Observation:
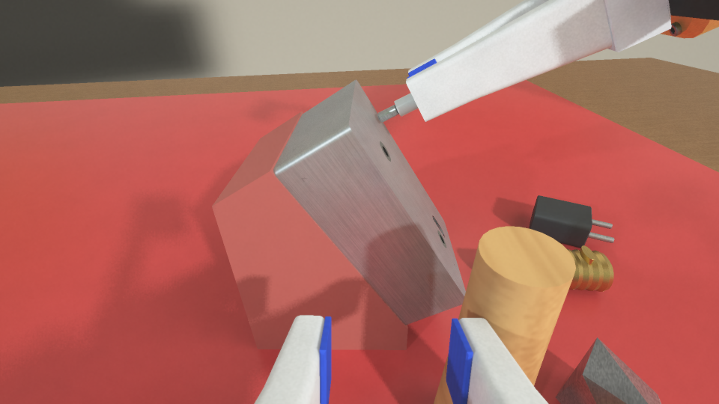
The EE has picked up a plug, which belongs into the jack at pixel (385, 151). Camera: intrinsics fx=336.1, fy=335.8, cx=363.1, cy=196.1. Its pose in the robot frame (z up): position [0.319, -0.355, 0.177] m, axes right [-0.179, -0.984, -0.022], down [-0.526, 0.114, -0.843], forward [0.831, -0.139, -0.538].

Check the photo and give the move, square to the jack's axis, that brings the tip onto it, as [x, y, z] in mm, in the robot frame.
[-26.0, 1.3, -6.4]
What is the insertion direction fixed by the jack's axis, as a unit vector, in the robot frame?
[0.17, 0.84, -0.51]
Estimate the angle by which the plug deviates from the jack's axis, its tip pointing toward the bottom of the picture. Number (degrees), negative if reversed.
-4
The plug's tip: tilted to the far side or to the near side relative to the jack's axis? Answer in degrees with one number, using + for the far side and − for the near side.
+2
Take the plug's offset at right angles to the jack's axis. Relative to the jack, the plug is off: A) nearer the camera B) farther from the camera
B
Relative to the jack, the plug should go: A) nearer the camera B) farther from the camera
A
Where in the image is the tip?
(379, 118)
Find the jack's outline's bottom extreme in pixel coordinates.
(388, 156)
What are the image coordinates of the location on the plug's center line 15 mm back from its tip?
(405, 105)
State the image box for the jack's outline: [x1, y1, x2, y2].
[382, 146, 388, 156]
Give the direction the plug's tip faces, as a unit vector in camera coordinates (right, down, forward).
[-0.87, 0.36, 0.33]
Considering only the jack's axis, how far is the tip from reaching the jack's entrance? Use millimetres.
2 mm
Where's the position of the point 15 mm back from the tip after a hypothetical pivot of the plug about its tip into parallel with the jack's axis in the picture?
(404, 103)
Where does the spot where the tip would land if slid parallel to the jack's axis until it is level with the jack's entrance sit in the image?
(376, 119)
